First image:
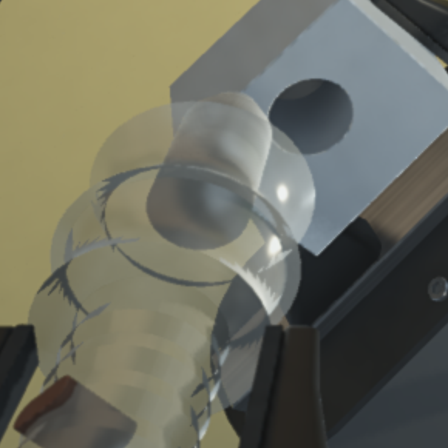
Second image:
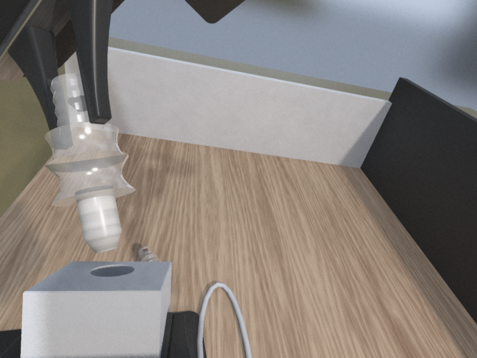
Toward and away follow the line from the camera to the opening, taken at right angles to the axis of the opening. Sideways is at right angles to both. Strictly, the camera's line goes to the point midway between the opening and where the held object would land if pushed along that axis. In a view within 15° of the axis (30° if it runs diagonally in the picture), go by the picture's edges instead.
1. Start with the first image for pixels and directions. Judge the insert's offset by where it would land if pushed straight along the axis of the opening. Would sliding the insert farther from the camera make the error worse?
No
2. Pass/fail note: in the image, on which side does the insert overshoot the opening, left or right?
Left
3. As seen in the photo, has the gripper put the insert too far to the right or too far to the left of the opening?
It has put it too far to the left.
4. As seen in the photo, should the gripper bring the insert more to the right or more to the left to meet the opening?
It should bring it more to the right.
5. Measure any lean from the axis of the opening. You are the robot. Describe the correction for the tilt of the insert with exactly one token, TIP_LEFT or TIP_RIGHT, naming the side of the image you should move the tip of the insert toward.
TIP_LEFT
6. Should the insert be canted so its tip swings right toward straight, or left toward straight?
Left
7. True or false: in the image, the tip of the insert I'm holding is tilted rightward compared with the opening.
True
